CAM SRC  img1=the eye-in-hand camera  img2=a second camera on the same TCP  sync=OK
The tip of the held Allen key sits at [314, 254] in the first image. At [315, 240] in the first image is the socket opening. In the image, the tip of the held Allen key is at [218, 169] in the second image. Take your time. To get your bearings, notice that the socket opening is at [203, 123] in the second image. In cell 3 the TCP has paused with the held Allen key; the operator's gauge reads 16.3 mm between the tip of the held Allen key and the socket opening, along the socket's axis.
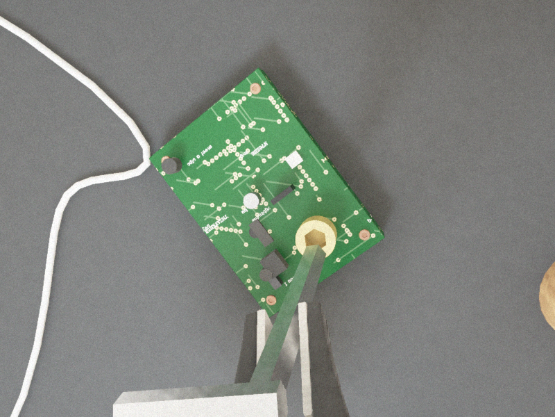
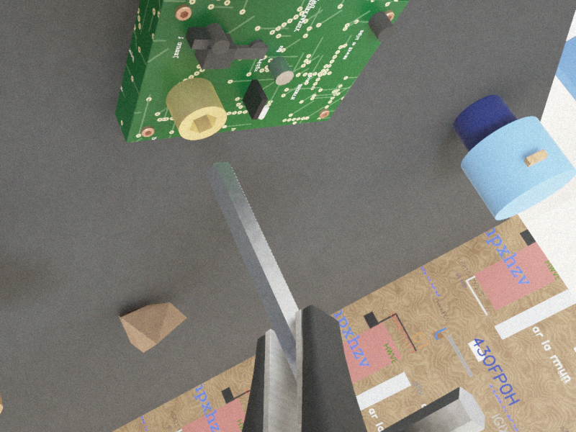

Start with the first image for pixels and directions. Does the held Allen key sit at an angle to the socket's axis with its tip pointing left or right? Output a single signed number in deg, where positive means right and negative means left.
2.2
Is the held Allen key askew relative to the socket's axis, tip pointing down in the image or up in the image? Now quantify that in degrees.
up, 6.6°
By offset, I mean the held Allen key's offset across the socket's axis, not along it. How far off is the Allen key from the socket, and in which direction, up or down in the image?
1.6 mm down
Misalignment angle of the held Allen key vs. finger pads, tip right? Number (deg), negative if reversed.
4.1
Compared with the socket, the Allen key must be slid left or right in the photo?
Left
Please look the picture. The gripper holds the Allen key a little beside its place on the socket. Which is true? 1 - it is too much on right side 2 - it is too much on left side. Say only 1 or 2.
1
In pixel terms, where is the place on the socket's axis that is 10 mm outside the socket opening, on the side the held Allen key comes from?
[313, 246]
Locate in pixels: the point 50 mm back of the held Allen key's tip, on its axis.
[290, 323]
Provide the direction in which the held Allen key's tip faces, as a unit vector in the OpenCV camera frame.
[0.19, -0.27, 0.94]
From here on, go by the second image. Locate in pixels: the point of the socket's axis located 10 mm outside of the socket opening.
[216, 151]
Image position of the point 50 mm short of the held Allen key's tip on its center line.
[290, 329]
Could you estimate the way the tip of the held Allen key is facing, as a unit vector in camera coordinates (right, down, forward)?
[-0.40, -0.79, 0.46]
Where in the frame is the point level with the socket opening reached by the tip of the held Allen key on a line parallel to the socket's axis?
[197, 124]
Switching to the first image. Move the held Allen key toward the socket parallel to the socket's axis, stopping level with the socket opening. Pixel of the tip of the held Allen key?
[318, 244]
